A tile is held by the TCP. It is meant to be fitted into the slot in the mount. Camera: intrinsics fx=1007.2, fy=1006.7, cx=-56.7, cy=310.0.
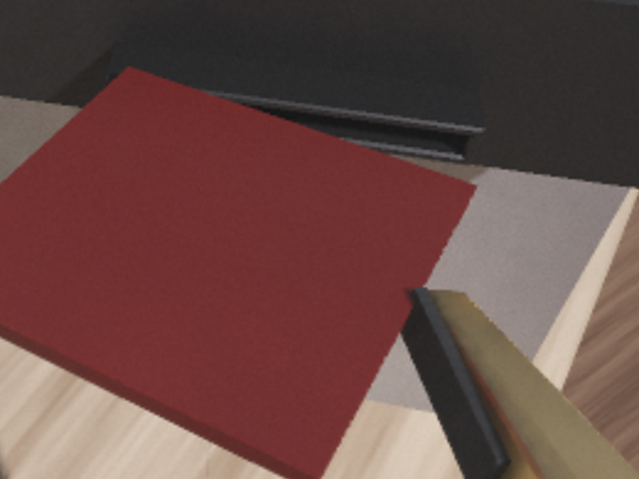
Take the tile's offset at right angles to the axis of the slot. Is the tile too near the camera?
Yes

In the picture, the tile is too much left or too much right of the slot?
Too much right

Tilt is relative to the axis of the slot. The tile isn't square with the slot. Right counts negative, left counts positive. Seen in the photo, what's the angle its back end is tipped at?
19°
